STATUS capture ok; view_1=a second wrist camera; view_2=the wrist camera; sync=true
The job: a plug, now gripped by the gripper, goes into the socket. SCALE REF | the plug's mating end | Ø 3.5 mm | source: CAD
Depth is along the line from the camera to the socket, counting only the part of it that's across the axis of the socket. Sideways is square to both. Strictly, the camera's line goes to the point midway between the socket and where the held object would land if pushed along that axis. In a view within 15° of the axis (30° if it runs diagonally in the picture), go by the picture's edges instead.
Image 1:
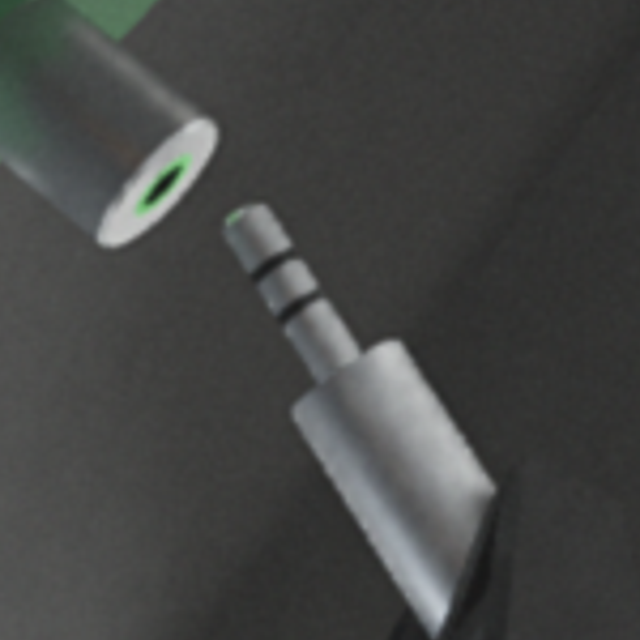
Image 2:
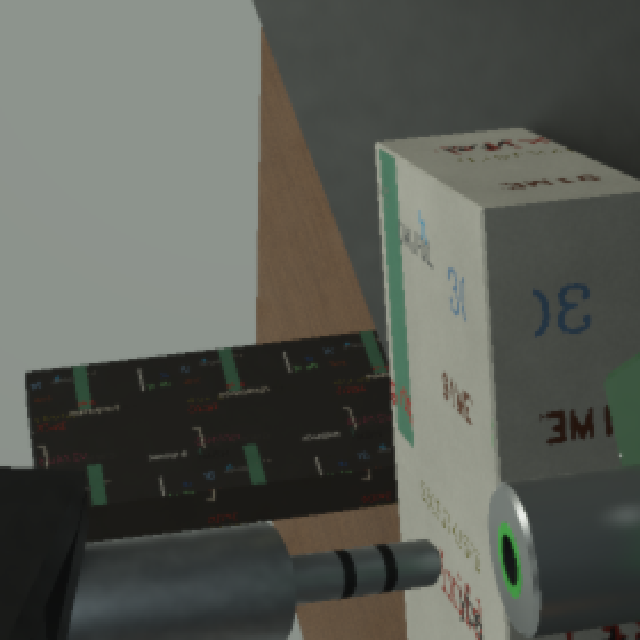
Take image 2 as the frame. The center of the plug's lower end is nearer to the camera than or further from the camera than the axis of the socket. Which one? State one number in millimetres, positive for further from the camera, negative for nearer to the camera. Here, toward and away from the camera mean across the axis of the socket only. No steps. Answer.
2.0
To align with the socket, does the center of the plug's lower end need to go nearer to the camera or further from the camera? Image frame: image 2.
nearer
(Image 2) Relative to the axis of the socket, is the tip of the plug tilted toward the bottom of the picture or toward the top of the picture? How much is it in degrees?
down, 0.4 deg
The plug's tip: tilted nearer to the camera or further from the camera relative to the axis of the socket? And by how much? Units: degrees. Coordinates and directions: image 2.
further, 16.7 deg
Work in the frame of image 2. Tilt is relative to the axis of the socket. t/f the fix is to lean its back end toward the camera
false
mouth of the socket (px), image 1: x=162, y=185
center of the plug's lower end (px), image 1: x=241, y=214
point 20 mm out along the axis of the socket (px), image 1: x=377, y=363
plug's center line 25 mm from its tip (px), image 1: x=431, y=511
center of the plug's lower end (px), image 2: x=433, y=561
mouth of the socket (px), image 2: x=509, y=560
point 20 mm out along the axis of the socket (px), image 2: x=252, y=597
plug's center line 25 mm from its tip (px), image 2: x=130, y=602
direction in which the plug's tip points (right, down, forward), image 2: [0.90, 0.03, 0.43]
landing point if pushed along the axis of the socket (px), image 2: x=501, y=552
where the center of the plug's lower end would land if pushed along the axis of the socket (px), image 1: x=184, y=166
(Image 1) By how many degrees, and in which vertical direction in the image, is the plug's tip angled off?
16.6° up
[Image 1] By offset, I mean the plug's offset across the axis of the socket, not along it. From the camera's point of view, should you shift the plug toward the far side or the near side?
The near side
